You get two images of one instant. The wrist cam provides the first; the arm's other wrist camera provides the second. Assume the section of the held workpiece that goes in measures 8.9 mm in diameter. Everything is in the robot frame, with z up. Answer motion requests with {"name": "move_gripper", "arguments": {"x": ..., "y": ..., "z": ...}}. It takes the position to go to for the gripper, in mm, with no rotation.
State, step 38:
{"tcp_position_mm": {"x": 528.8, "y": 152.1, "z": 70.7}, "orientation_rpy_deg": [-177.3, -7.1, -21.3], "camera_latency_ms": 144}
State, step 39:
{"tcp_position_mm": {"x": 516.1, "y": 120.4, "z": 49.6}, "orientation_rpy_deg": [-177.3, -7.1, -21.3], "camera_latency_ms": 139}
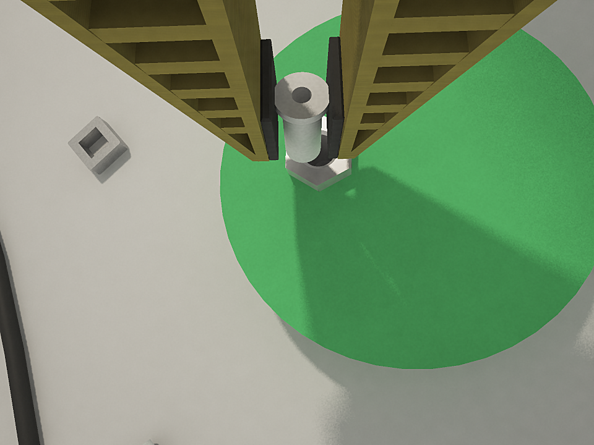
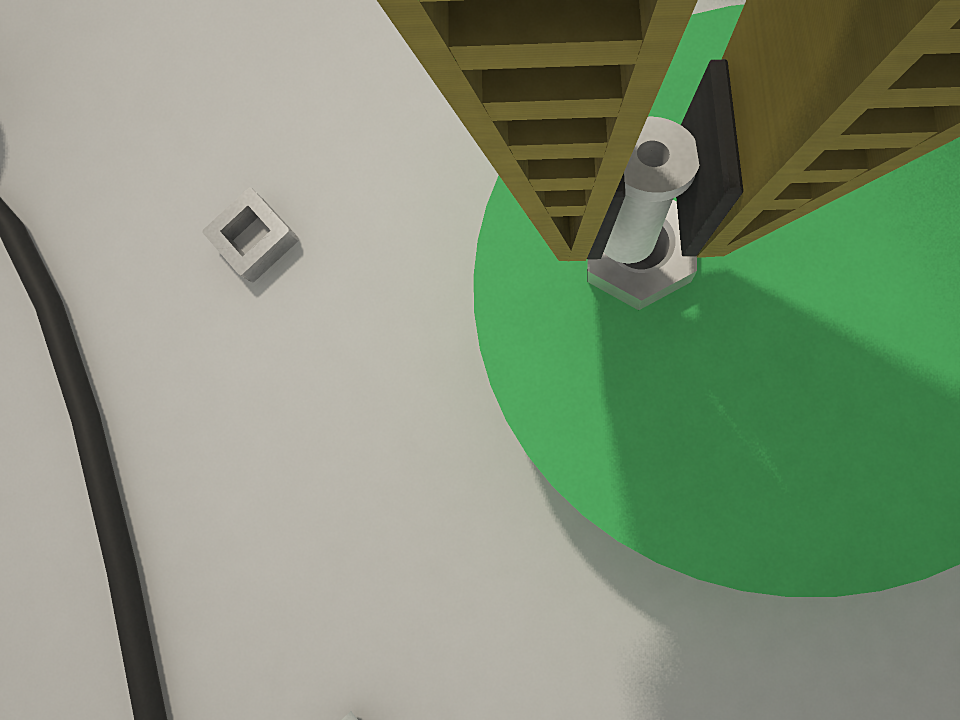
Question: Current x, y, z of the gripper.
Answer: {"x": 516.1, "y": 120.4, "z": 49.6}

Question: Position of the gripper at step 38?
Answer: {"x": 528.8, "y": 152.1, "z": 70.7}
